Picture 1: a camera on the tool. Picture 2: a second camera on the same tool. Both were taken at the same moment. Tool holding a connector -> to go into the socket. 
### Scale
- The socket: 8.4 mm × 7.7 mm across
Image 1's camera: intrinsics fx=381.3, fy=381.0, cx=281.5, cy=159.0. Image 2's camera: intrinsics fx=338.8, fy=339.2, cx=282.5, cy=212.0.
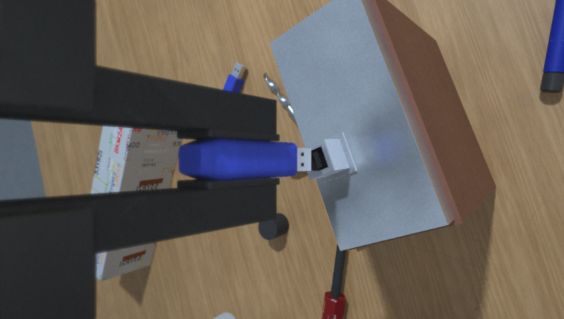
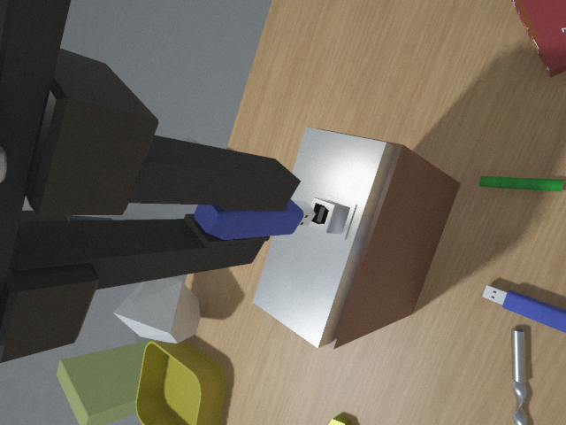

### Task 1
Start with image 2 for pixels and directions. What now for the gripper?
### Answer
Swing the connector's back end 5° toward the top of the picture, pivoting on its tip. Turn it 20° anticlockwise, as seen from its back end. Shift the connector 0.7 mm toward the top of the picture. Then guide it straight in.
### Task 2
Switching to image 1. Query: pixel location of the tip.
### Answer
(303, 159)
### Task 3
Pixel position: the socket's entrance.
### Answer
(316, 160)
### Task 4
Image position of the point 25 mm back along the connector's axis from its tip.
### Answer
(256, 159)
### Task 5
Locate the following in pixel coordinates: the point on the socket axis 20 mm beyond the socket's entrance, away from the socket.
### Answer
(287, 163)
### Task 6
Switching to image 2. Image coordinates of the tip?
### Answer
(306, 214)
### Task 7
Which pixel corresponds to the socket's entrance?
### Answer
(319, 214)
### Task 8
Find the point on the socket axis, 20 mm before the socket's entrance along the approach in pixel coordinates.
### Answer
(291, 210)
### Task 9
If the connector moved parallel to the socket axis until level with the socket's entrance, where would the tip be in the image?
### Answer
(318, 216)
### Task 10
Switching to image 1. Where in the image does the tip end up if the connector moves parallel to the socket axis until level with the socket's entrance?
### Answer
(316, 158)
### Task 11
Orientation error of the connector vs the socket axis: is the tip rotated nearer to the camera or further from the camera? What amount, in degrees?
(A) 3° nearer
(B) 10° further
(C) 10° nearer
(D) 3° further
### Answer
A
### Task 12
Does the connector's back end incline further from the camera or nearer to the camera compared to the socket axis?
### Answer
further
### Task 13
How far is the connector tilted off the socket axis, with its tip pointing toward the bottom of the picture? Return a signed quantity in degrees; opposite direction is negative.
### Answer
4
